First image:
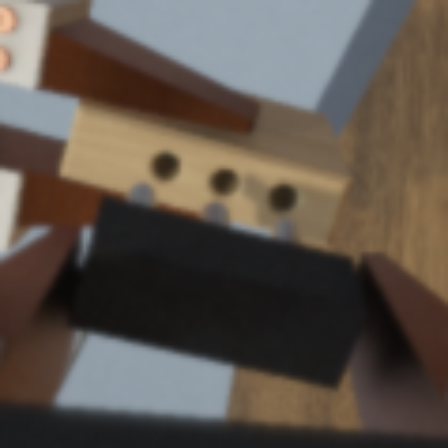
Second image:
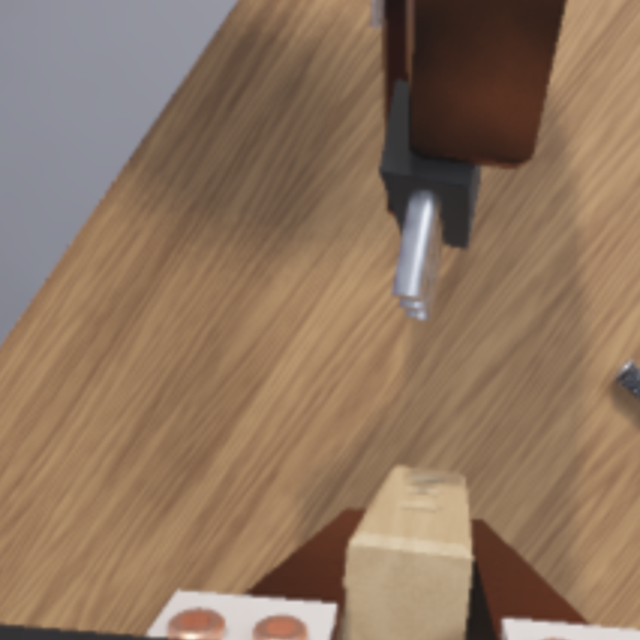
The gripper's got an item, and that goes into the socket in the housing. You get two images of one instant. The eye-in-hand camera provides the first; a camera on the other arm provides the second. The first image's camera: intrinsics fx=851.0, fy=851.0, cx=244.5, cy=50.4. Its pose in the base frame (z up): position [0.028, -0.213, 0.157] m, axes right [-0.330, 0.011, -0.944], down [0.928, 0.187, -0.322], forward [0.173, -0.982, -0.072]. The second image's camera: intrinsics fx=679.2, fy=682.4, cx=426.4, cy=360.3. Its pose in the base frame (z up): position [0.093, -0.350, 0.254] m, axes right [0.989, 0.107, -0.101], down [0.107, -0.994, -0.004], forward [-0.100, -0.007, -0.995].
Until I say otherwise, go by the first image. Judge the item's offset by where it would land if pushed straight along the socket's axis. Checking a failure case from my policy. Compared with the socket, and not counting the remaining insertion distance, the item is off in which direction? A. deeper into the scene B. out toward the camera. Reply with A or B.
B
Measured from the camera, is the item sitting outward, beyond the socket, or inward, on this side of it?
Inward
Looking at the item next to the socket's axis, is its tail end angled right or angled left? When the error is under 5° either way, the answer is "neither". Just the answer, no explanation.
neither
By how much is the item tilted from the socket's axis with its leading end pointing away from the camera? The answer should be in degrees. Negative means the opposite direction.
-5
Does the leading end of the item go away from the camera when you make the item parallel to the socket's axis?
Yes
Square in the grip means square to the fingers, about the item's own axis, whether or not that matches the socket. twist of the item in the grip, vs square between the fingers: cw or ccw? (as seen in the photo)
cw
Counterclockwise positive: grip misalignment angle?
-11°
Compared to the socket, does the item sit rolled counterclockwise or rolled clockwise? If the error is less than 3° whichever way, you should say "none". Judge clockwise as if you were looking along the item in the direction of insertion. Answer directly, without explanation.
none
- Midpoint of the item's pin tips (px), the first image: (214, 214)
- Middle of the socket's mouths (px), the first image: (225, 183)
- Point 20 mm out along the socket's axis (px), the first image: (224, 223)
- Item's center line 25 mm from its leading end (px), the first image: (218, 301)
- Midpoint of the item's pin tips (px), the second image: (412, 309)
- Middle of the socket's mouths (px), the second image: (423, 491)
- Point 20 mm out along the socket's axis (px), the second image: (435, 372)
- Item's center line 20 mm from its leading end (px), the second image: (435, 191)
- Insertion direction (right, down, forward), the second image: [-0.11, 0.99, 0.00]
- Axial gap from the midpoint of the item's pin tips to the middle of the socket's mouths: 30 mm
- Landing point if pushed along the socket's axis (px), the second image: (393, 491)
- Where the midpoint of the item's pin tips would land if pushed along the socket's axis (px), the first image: (217, 157)
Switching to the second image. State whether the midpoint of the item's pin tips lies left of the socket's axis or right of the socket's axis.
Left
